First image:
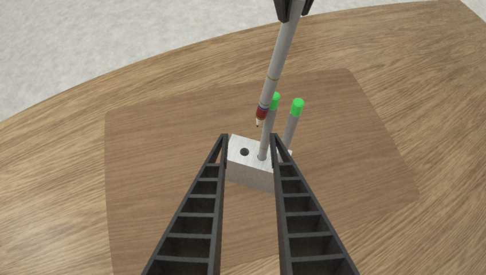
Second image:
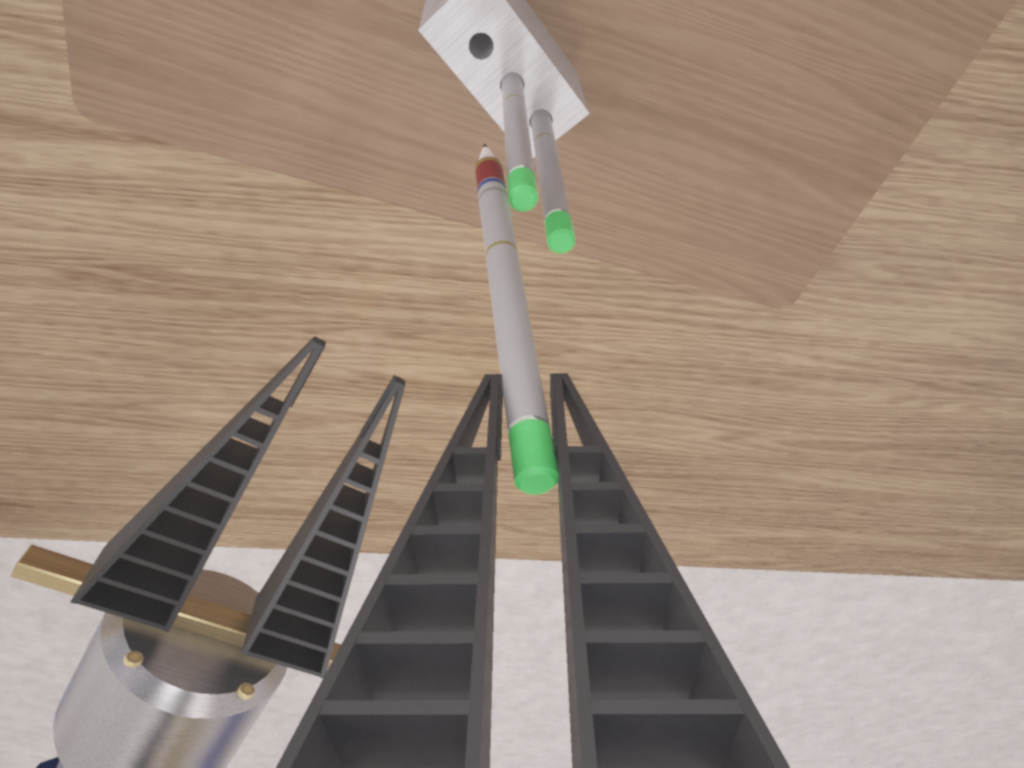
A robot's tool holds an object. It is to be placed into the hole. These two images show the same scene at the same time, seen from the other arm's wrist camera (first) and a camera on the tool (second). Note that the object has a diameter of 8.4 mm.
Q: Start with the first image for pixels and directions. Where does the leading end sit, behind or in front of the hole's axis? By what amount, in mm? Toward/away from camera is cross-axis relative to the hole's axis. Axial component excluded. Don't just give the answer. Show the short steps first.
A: The first image: leading end at (257, 126), hole at (244, 151)
The second image: leading end at (484, 144), hole at (481, 46)
Let g be the gap along the axis, d the offset away from the first image's camera, and s the offset to the right in the first image
s ≈ 8.6 mm
In the first image it looks 21.0 mm out along the axis: 0.49 g + 0.87 d - 0.03 s = 21.0
In the second image it looks 28.0 mm out along the axis: 0.27 g - 0.76 d + 0.59 s = 28.0
Solving: g = 59.4 mm, d = -9.0 mm
Final answer: in front, 9.0 mm

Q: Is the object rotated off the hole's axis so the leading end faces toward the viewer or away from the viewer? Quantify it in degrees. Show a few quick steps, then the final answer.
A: If it were straight, the object would be seen about 35° from end-on
It's seen about 35° from end-on
Its rear end leans 35 - 35 = 0°
Final answer: 0°

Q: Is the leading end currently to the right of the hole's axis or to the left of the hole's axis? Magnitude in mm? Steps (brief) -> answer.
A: Leading end at (257, 126), hole at (244, 151)
Gap along the axis ≈ 59.8 mm
Pushed straight in, it lands at (252, 160)
Its miss has a component of 8.6 px to the right
Scale that way ≈ 1.0 px/mm
Offset = 8.6 / 1.0 = 8.6 mm
Final answer: right, 8.6 mm
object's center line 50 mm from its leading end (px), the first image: (270, 85)
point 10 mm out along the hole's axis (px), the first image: (245, 146)
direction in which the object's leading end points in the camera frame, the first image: [-0.13, 0.51, 0.85]
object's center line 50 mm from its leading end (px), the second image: (498, 233)
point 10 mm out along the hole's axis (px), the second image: (481, 54)
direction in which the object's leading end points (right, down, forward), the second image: [-0.10, -0.72, 0.69]
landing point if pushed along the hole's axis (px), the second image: (484, 81)

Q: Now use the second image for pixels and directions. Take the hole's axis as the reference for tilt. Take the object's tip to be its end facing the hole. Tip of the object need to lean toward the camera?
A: No

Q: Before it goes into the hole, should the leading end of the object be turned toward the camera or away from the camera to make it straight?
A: away
